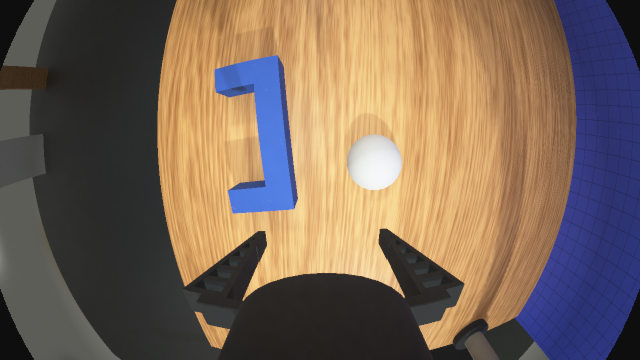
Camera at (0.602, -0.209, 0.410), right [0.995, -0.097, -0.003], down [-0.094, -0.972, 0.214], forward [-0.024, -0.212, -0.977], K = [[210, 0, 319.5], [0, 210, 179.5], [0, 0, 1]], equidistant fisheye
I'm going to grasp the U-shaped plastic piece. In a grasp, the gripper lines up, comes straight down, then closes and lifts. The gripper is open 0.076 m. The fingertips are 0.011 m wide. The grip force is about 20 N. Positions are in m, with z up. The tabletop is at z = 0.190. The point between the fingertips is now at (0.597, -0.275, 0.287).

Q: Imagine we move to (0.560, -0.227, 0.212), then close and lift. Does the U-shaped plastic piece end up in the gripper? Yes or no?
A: Yes

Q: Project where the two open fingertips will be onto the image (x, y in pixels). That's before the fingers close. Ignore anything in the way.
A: (241, 159) and (318, 157)

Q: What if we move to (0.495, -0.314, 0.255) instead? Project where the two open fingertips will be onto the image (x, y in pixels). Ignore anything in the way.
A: (189, 257) and (256, 264)

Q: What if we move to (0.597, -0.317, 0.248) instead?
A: (284, 258) and (367, 256)
